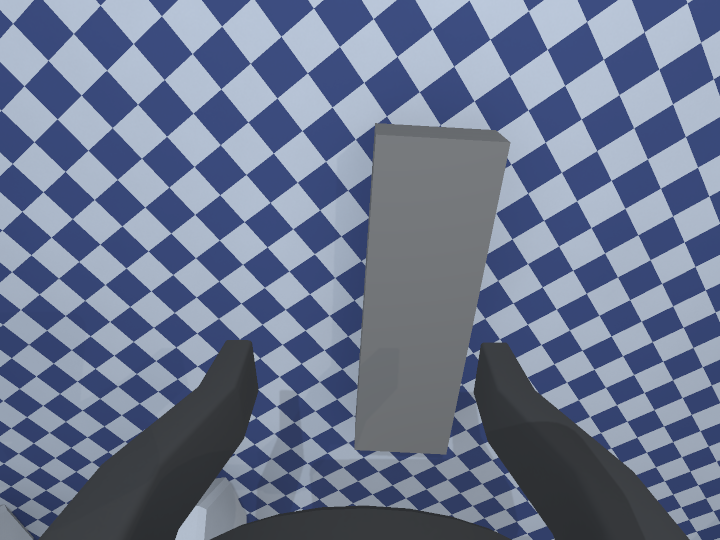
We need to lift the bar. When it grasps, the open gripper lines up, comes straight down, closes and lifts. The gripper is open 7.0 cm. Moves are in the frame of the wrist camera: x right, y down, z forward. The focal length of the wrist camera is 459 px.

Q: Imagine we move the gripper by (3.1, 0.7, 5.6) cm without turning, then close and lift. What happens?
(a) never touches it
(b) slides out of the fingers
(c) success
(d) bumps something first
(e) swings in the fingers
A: c
